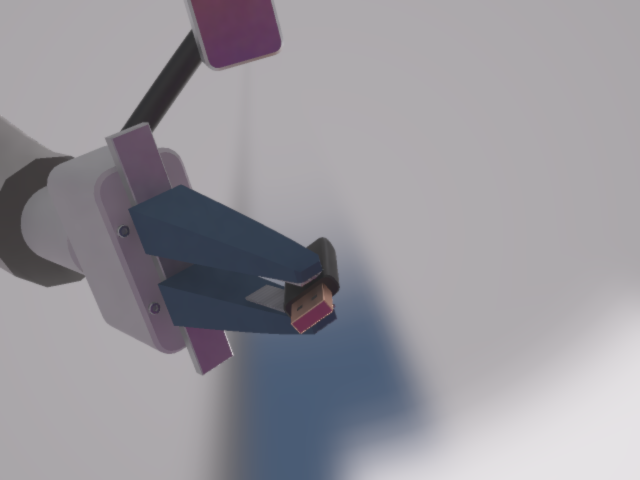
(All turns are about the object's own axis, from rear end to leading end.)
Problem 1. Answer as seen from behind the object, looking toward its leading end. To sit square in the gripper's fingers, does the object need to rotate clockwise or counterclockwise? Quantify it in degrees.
22.7 degrees counterclockwise
